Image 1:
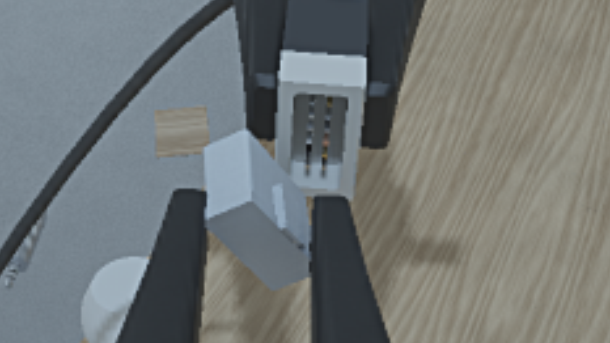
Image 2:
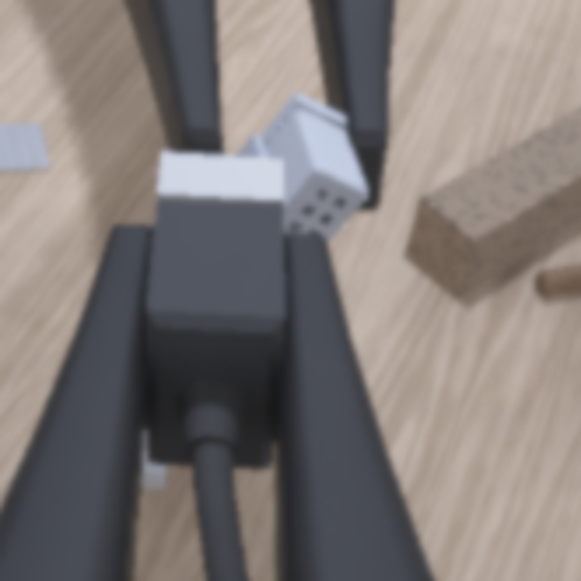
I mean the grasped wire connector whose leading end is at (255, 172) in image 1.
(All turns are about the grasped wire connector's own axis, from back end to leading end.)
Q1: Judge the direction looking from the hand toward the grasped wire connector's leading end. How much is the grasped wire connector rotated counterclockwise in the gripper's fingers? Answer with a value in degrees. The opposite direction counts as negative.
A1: 32
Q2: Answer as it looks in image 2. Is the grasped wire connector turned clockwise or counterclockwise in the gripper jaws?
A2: Clockwise
